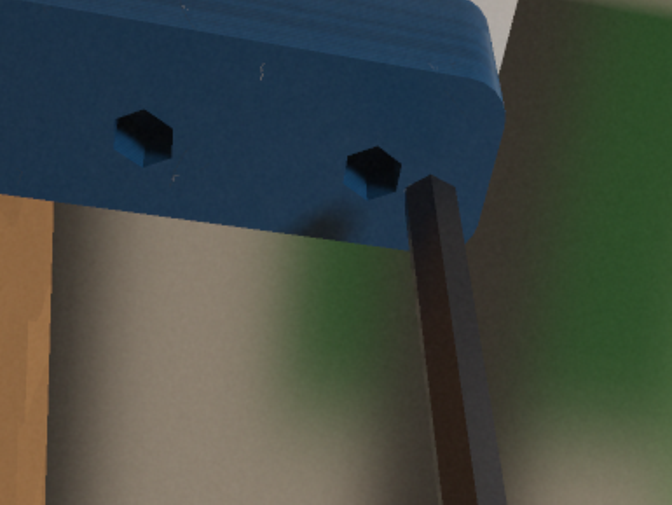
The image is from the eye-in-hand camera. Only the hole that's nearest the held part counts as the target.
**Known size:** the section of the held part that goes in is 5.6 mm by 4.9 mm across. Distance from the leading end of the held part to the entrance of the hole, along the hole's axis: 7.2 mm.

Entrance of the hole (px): [372, 173]
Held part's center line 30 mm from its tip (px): [457, 399]
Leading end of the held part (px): [429, 198]

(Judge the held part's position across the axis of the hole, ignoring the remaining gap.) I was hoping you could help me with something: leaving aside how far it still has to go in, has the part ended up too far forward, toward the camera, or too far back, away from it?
forward

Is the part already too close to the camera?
Yes
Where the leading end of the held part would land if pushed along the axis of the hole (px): [424, 156]
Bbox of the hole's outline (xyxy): [343, 147, 401, 199]
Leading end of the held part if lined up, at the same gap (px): [375, 215]

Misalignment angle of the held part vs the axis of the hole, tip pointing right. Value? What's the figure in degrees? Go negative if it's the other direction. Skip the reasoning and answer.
-1

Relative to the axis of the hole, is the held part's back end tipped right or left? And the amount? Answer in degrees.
Right, 1°

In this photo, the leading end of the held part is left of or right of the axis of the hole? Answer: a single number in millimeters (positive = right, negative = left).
6

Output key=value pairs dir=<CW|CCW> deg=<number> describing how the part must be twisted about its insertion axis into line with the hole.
dir=CW deg=10

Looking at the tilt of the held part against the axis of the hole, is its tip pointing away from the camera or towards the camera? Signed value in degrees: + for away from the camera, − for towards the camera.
2

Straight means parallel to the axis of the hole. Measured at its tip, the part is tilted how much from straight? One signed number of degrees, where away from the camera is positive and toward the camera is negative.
+2°
